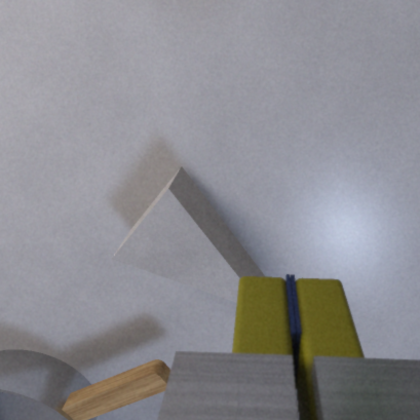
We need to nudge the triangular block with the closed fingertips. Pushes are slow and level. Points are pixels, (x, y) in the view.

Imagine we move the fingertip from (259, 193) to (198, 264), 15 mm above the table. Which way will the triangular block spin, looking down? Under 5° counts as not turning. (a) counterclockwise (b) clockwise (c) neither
b
